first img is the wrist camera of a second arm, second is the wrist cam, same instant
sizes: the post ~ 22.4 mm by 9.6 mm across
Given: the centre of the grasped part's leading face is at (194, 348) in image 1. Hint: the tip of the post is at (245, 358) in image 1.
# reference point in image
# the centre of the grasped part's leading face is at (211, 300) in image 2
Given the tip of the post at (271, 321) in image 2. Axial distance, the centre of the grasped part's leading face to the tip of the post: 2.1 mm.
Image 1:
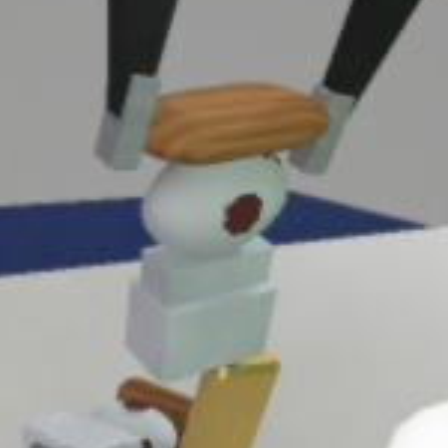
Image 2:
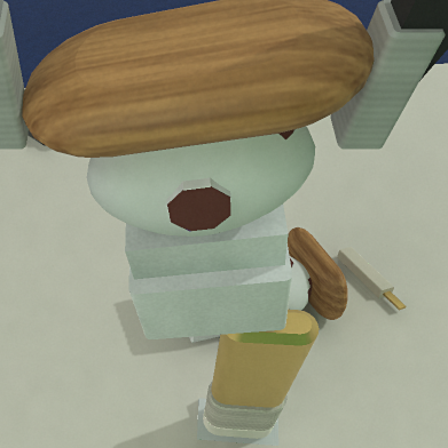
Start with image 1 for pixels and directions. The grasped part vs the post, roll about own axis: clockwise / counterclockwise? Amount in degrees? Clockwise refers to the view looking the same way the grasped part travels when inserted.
5° counterclockwise
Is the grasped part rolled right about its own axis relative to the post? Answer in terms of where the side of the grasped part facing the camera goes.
Yes
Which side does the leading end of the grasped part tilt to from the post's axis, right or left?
Right
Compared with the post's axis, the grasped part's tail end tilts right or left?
Left
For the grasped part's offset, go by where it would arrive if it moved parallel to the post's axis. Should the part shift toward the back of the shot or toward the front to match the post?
Toward the back
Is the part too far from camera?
No
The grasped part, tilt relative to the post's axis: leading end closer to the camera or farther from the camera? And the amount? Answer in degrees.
4° farther
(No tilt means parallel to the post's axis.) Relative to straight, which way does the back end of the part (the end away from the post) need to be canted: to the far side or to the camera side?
Far side
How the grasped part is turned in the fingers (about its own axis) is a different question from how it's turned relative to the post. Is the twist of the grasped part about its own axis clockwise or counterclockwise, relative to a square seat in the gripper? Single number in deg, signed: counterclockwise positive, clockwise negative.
-1
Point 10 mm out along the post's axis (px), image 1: (255, 326)
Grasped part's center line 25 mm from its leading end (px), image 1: (207, 264)
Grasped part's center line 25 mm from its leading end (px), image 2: (204, 233)
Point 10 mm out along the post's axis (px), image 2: (278, 300)
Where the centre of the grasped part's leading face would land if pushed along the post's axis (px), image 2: (211, 304)
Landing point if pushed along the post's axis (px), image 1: (192, 355)
